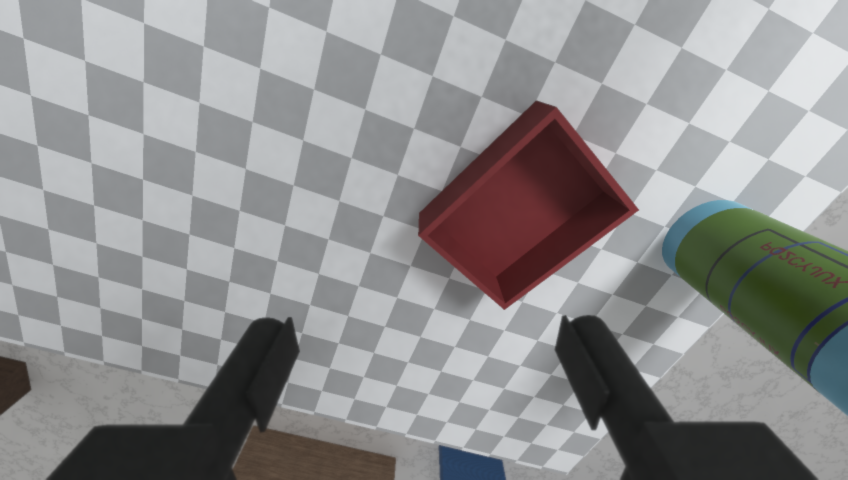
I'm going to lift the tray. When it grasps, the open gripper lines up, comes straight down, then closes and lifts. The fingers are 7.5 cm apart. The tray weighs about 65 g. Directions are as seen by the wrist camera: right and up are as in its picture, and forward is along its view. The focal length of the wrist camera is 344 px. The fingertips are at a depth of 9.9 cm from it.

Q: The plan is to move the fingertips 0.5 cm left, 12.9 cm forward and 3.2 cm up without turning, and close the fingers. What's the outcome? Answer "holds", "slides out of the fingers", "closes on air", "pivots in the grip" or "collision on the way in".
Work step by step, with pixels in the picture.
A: Open fingertips: (360, 232) and (474, 231)
Their height above the table: 2.0 cm
Way in: clear.
The fingers overlap it by 1.7 cm from their tips.
Width at the pads: 1.3 cm
Once gripped, the pads press on it about 20° from head-on.
Weight: about 65 g
Center of mass: (517, 208), 5.9 cm horizontally from the middle of where it's gripped
The pads can hold that.
Answer: holds

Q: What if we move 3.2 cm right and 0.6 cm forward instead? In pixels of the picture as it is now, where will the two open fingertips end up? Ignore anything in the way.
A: (409, 328) and (655, 327)

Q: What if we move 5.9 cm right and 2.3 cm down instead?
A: (500, 412) and (762, 411)
